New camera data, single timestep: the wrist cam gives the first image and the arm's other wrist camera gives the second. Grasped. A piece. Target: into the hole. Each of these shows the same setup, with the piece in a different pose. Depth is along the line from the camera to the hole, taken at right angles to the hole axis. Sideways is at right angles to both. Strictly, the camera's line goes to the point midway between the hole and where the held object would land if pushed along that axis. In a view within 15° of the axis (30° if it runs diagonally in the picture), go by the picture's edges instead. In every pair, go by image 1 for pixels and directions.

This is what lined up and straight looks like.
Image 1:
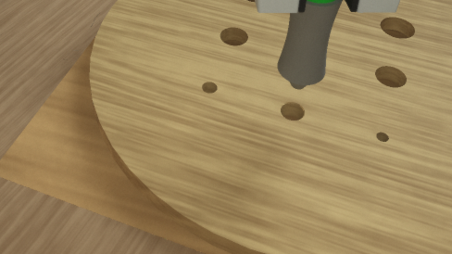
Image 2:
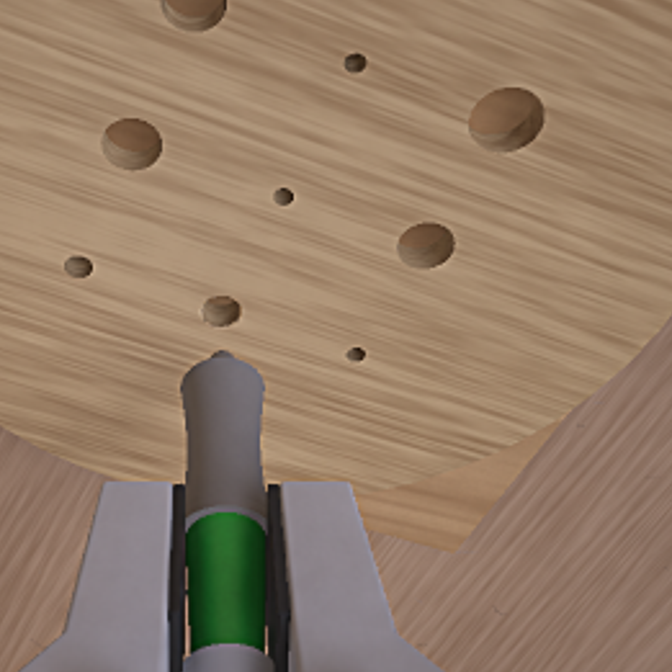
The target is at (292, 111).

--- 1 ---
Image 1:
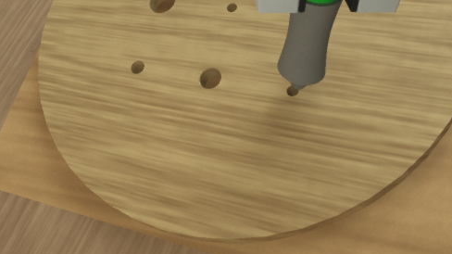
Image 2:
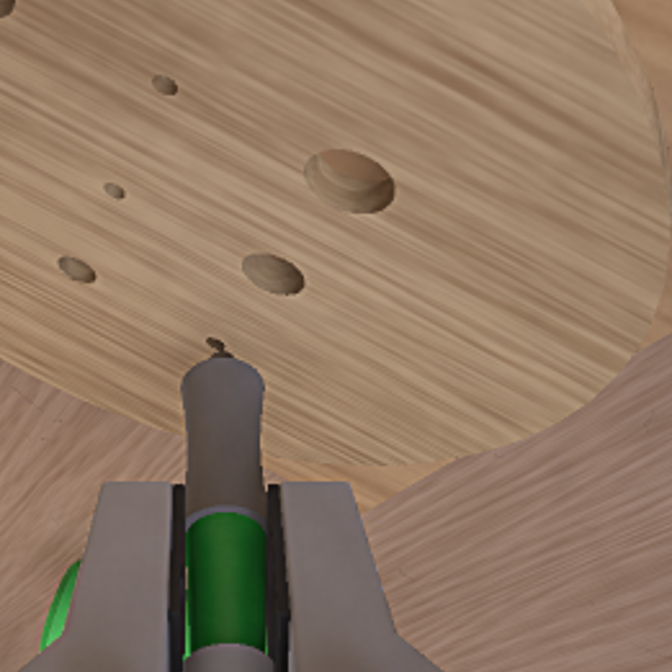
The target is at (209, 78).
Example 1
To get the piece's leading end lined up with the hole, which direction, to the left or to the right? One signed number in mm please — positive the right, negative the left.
-21.0
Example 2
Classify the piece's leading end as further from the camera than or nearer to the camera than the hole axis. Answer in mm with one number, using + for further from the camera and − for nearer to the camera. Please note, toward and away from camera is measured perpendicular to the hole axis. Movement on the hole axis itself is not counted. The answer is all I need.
-15.8
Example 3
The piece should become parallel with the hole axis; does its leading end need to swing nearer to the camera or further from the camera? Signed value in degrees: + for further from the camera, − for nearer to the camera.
10
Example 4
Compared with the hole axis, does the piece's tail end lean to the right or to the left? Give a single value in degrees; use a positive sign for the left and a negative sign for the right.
-24
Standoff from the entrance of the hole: 2.5 mm
